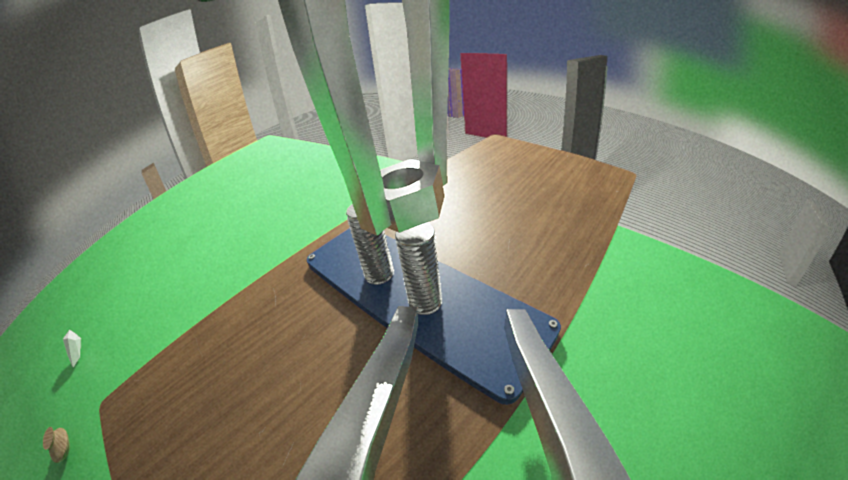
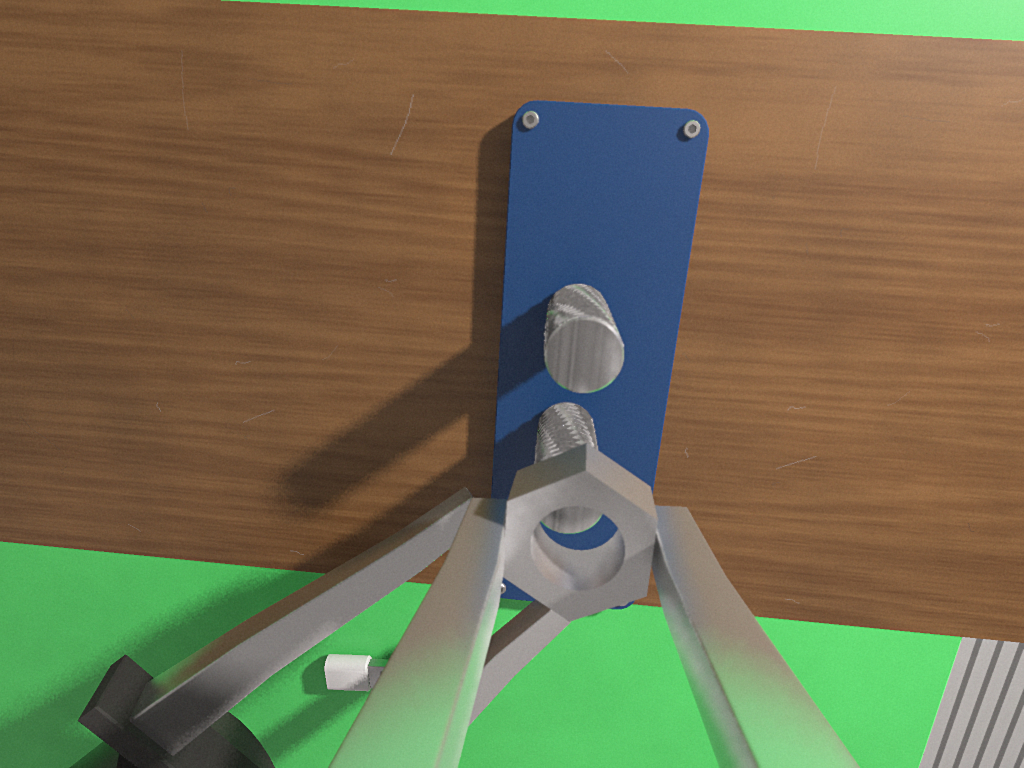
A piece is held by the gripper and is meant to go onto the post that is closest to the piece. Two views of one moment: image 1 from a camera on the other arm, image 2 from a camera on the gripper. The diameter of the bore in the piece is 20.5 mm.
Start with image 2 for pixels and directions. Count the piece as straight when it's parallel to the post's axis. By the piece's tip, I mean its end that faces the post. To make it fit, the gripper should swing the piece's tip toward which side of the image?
Left
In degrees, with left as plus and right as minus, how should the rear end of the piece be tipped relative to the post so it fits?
-3°
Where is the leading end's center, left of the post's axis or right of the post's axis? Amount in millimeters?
Right, 2.5 mm
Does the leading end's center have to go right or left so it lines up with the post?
Left
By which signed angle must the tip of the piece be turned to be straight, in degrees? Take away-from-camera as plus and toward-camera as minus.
-4°
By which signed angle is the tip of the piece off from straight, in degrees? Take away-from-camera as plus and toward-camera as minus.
+4°
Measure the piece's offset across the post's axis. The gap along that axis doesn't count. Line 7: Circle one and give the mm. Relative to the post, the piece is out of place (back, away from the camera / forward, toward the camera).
Forward, toward the camera, 3.4 mm
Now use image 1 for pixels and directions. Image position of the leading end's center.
[409, 209]
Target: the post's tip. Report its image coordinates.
[414, 231]
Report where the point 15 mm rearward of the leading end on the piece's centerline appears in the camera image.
[401, 181]
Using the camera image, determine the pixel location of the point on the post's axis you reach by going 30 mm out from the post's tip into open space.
[406, 175]
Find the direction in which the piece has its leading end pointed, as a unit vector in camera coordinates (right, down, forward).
[0.19, 0.76, 0.63]
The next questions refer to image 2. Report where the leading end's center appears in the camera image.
[579, 512]
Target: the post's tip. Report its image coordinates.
[568, 503]
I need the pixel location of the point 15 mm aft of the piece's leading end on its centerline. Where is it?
[577, 544]
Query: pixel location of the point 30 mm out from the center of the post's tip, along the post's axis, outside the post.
[571, 574]
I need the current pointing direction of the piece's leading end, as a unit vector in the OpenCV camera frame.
[0.14, -0.25, 0.96]
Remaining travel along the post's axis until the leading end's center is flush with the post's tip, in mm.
10.5 mm
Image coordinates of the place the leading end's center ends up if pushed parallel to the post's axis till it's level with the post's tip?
[577, 491]
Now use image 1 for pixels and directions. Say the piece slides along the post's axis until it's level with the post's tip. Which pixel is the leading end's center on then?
[411, 227]
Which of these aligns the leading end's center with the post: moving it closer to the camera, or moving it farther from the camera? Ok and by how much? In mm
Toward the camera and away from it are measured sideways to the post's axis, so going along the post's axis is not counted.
Closer, 4.1 mm
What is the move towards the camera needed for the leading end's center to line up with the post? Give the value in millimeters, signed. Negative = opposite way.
+4.1
